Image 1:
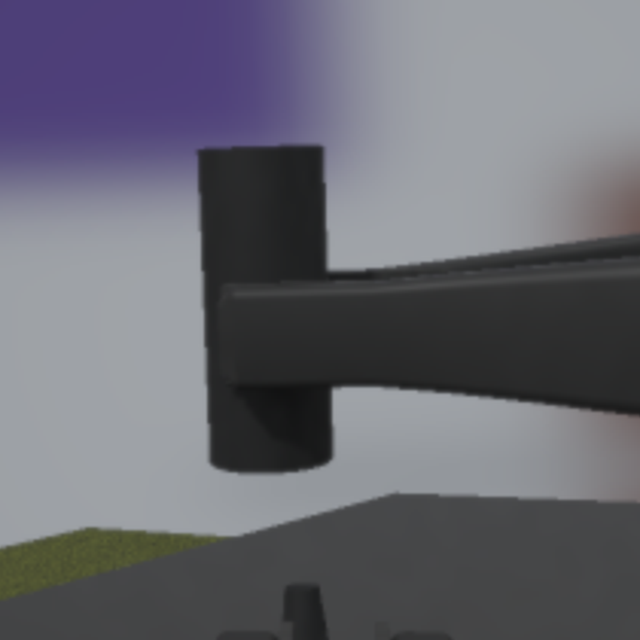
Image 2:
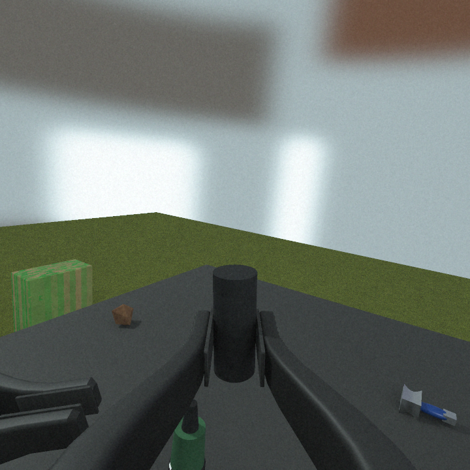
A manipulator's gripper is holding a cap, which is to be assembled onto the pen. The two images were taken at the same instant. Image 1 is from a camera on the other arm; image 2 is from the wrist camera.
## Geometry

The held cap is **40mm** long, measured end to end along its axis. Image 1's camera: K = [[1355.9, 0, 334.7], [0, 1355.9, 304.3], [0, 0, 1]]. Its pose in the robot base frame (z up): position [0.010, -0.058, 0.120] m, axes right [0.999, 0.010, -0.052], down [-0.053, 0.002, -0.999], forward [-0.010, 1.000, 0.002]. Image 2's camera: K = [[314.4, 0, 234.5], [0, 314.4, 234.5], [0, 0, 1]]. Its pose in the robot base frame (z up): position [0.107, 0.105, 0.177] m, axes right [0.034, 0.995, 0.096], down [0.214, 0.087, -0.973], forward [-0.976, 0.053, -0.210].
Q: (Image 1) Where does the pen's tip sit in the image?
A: x=301, y=586
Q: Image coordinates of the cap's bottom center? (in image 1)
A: x=271, y=461
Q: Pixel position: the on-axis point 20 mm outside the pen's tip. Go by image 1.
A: x=292, y=415
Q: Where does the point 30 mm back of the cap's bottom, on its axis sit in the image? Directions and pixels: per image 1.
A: x=263, y=227
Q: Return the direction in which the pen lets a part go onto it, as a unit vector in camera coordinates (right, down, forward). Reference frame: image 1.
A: [0.05, 1.00, 0.00]
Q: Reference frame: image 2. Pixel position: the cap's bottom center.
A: x=234, y=369
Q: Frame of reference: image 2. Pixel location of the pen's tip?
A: x=191, y=403
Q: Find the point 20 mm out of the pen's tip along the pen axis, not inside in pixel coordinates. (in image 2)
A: x=195, y=356
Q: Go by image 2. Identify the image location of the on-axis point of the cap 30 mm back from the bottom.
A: x=234, y=297
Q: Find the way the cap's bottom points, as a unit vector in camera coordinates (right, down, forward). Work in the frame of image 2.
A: [-0.01, 0.97, 0.24]
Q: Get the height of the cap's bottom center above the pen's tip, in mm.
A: 13.1 mm
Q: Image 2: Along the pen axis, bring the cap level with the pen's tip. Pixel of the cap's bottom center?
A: x=231, y=398
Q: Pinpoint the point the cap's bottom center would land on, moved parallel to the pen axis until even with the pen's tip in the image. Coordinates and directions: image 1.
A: x=277, y=563
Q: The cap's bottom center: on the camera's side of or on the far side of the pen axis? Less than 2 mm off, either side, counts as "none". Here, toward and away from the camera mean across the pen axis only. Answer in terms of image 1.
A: far side
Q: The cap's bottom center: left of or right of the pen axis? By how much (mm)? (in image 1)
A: left, 2.9 mm
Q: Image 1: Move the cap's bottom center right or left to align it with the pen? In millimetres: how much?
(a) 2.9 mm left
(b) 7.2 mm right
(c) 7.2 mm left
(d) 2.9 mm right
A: d
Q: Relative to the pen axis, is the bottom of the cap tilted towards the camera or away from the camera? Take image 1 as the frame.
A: away
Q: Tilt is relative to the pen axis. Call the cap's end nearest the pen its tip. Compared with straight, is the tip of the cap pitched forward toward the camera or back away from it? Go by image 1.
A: The tip is pitched back away from the camera.
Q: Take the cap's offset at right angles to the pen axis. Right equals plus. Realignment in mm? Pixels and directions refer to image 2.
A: -15.1 mm
